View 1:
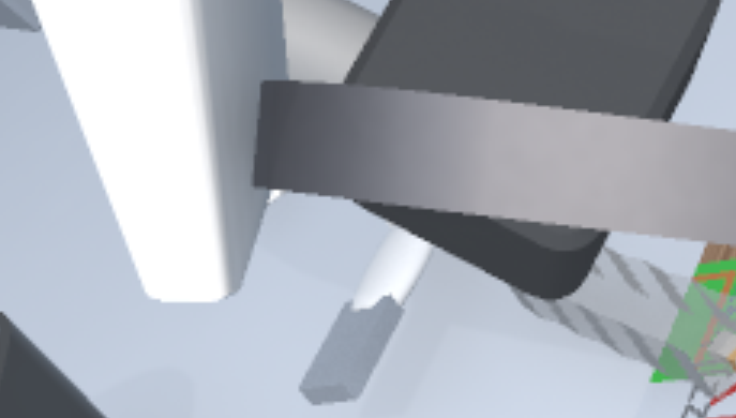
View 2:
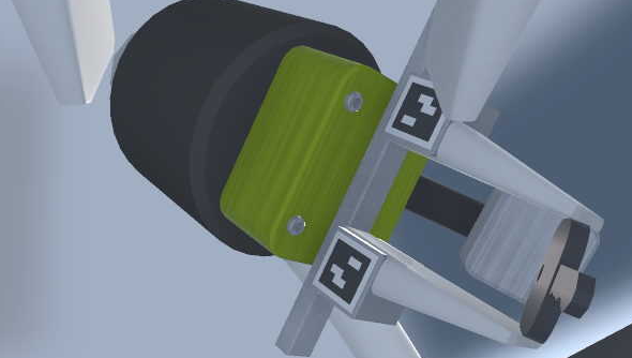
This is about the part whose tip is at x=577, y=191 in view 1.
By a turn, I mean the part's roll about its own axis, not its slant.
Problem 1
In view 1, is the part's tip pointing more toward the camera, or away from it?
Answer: Away
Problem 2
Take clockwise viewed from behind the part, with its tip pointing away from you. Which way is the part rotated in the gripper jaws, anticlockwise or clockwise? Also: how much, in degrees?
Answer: Clockwise, 4 deg
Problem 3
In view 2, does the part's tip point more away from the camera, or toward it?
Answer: Toward
